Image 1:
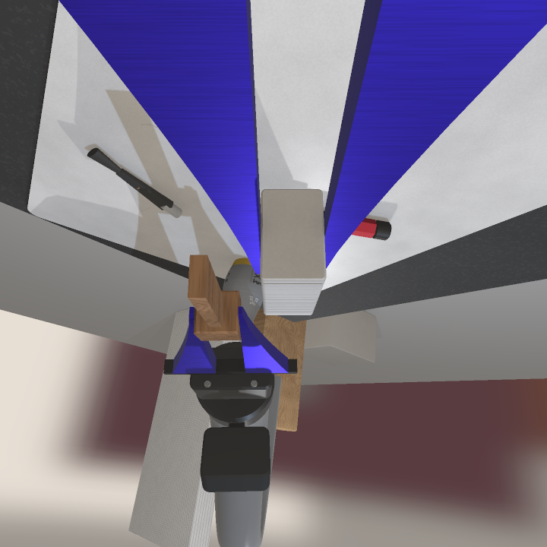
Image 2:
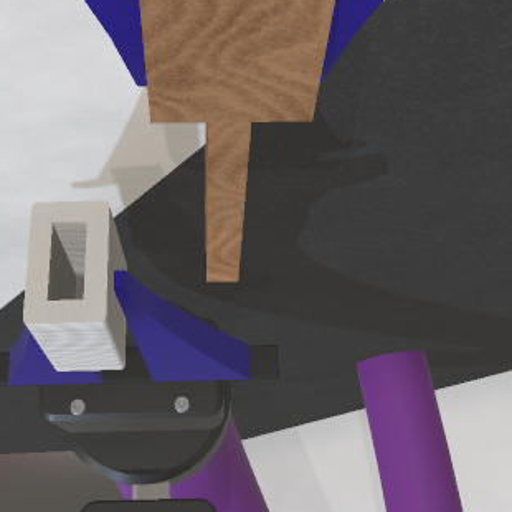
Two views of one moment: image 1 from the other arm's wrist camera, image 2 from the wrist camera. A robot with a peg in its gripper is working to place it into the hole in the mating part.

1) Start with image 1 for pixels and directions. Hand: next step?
Tilt the peg's back end 3 degrees towards the camera, pivoting on its tip. Move the peg 30.1 mm right and 8.7 mm towards the camera. Then push it straight in.
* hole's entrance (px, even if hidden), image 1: (287,278)
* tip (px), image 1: (197,275)
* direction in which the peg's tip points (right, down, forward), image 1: [0.03, -0.28, -0.96]
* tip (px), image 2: (221,245)
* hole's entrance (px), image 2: (67,259)
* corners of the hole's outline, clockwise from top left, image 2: (52,222), (86,221), (83,299), (47,300)
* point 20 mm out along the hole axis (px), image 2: (50,221)
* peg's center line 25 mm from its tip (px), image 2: (223,186)
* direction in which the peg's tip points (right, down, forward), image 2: [0.02, 0.56, 0.83]
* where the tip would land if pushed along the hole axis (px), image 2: (221,248)
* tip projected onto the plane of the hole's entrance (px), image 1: (196,274)
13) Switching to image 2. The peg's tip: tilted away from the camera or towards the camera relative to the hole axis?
towards
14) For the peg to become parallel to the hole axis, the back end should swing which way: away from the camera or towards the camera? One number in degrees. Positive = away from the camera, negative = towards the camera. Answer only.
-2
